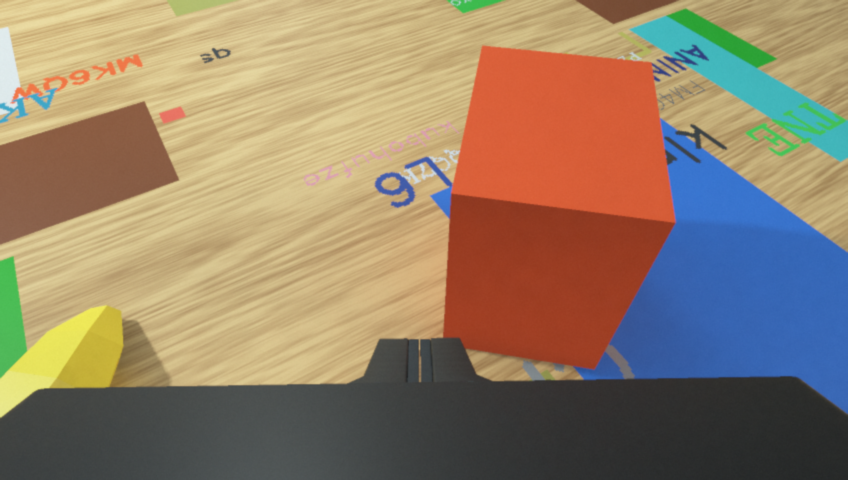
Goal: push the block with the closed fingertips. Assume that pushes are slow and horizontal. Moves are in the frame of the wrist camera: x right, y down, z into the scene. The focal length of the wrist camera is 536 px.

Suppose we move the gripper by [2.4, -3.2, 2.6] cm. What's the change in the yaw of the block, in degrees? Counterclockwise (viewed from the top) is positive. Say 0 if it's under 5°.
0
